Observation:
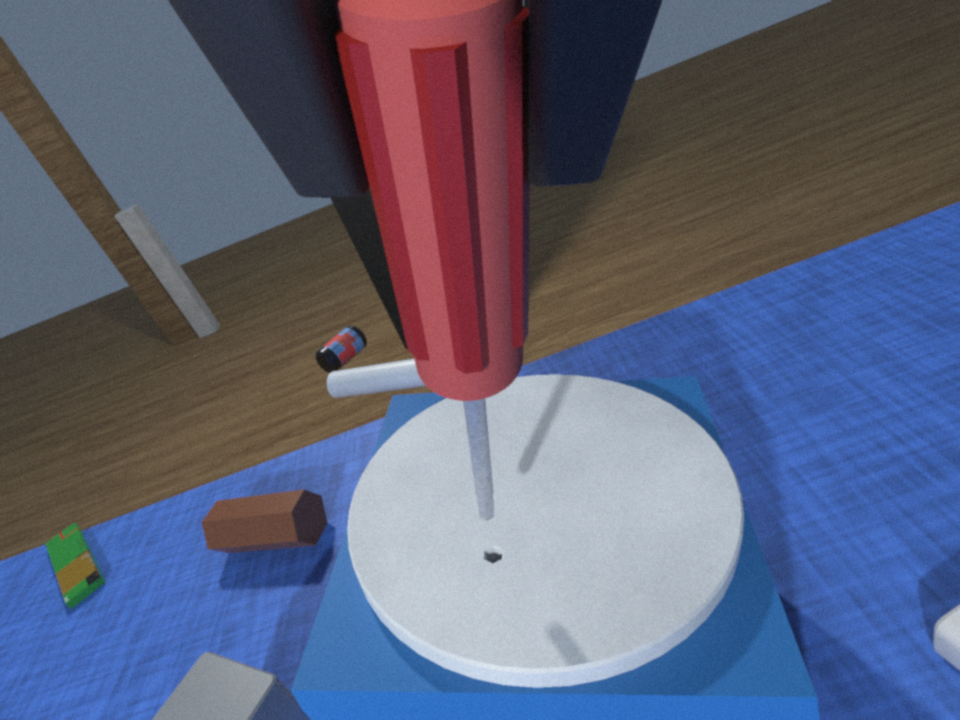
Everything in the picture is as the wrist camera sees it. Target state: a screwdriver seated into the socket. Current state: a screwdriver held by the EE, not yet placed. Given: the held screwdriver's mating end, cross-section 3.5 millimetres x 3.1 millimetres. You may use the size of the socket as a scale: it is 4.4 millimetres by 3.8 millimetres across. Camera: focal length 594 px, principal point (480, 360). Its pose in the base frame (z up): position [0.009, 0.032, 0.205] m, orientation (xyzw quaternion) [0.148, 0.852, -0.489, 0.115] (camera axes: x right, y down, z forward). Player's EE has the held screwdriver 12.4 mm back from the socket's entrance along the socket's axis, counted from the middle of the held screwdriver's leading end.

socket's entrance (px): (493, 554)
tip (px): (486, 513)
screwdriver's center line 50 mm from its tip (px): (470, 363)
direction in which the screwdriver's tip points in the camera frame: [0.06, 0.63, 0.77]
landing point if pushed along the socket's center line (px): (494, 552)
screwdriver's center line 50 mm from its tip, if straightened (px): (446, 302)
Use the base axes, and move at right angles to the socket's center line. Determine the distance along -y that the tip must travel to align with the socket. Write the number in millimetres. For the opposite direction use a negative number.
-0.4
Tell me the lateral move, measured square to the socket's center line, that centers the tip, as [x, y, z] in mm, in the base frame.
[0.3, 0.4, 0.0]
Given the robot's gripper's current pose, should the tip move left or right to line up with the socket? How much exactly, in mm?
left, 0.3 mm
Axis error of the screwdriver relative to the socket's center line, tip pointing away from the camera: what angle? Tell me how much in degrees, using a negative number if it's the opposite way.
18
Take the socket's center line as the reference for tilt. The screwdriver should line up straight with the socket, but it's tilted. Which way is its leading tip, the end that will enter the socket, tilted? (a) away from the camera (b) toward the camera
a
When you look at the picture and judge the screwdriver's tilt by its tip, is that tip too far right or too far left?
The tip is too far left.
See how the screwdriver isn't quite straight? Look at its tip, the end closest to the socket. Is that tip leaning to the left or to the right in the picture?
Left
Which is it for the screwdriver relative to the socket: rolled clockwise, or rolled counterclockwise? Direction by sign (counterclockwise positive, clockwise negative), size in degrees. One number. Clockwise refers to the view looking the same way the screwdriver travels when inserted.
3
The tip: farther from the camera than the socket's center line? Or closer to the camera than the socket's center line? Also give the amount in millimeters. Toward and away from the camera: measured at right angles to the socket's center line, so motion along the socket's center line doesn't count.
farther, 0.4 mm
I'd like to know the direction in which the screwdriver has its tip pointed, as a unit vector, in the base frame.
[0.22, -0.36, -0.91]
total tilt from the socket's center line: 18°
